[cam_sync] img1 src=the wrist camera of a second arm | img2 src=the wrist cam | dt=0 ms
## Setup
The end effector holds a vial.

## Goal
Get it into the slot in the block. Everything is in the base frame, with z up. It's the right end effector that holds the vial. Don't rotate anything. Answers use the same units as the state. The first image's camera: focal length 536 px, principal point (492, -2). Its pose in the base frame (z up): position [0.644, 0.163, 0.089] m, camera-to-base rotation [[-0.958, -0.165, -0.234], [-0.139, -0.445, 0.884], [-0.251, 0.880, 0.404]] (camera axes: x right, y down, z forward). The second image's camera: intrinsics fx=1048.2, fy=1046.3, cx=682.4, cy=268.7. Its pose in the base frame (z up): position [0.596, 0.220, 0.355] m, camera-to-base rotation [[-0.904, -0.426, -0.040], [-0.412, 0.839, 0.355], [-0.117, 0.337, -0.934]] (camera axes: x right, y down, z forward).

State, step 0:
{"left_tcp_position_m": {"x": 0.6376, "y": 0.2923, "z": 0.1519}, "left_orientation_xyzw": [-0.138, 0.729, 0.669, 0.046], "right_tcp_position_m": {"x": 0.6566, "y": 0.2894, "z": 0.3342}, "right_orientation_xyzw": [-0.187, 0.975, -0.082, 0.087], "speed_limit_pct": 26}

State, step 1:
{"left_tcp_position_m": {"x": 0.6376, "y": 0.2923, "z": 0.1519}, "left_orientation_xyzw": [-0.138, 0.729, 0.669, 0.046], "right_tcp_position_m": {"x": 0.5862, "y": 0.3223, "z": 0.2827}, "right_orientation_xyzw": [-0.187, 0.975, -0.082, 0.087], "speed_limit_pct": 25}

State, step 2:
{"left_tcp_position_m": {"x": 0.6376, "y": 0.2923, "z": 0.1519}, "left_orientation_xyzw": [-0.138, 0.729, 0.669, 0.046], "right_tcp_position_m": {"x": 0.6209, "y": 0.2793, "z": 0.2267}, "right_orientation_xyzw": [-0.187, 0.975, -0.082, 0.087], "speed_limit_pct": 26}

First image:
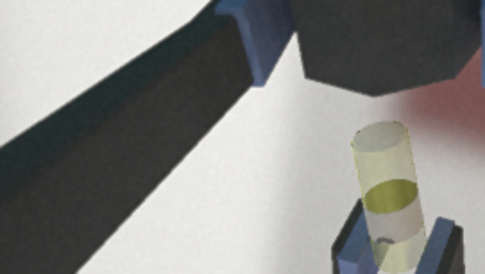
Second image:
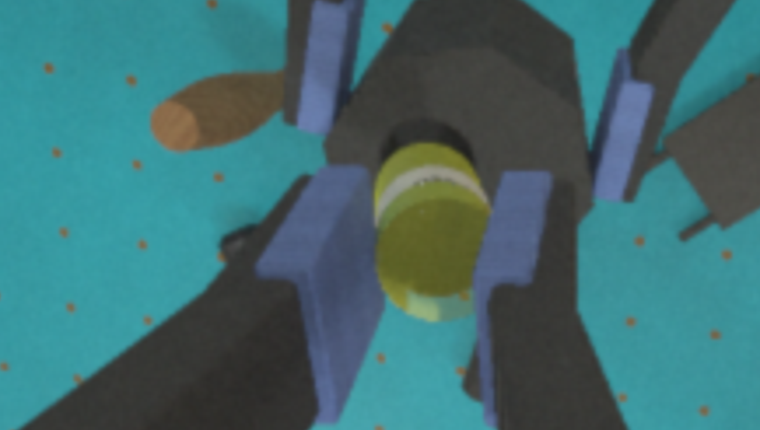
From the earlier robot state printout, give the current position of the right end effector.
{"x": 0.6209, "y": 0.2793, "z": 0.2267}
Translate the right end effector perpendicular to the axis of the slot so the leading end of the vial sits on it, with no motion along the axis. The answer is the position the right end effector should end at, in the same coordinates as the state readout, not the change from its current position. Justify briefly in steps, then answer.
Now at {"x": 0.6209, "y": 0.2793, "z": 0.2267}
Move by {"x": 0.0008, "y": 0.0059, "z": 0.0002}
x: 0.6209 + 0.0008 = 0.6217
y: 0.2793 + 0.0059 = 0.2852
z: 0.2267 + 0.0002 = 0.2269
So: {"x": 0.6217, "y": 0.2852, "z": 0.2269}
